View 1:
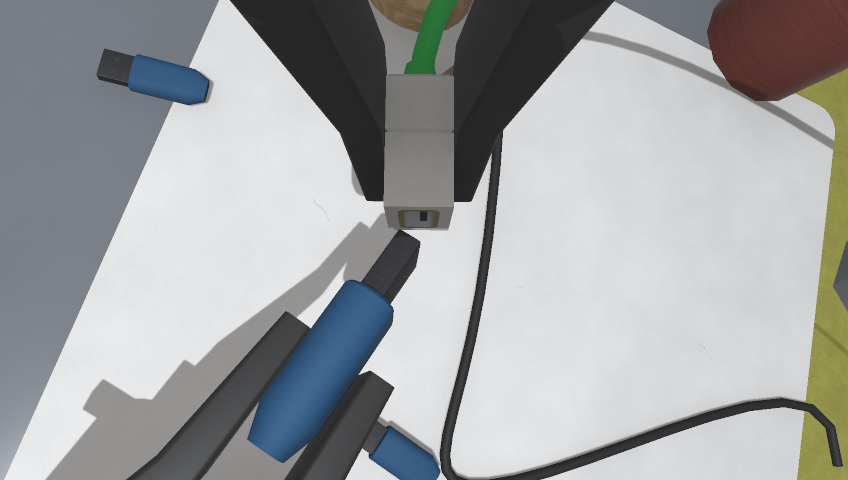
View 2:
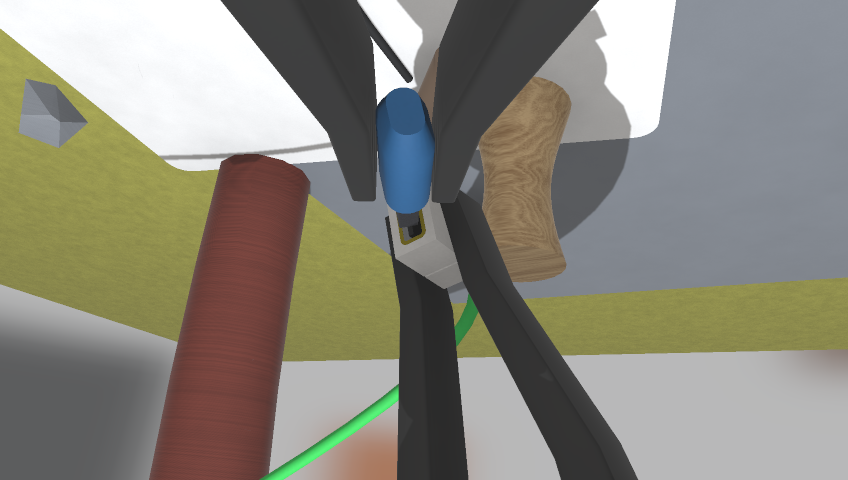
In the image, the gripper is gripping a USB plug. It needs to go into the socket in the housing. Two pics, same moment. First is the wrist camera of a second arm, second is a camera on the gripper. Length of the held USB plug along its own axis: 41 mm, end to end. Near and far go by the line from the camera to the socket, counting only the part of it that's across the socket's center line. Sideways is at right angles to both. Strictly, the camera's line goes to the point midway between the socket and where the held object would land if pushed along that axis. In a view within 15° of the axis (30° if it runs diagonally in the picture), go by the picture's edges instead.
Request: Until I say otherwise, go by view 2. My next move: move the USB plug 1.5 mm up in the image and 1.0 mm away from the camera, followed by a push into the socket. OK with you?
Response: Not yet. That move goes the wrong way. Swing the USB plug's rear end 18 deg down in the image and 30 deg away from the camera, pivoting on its tip. Move the USB plug 1.5 mm down in the image and 1.0 mm away from the camera. Then guide it straight in.

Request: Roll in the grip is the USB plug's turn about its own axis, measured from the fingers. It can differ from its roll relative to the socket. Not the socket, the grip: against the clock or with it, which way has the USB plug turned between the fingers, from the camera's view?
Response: against
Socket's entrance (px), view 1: (418, 219)
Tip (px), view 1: (408, 248)
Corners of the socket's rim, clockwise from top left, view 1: (403, 211), (434, 211), (432, 226), (404, 226)
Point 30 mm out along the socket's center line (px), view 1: (417, 389)
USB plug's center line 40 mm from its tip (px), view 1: (269, 446)
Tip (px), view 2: (403, 203)
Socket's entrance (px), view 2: (409, 216)
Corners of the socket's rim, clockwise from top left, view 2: (397, 199), (414, 191), (422, 233), (404, 242)
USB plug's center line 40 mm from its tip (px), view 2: (405, 113)
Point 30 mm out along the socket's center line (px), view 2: (330, 156)
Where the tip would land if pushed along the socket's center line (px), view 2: (415, 213)
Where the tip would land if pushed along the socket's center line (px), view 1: (408, 219)
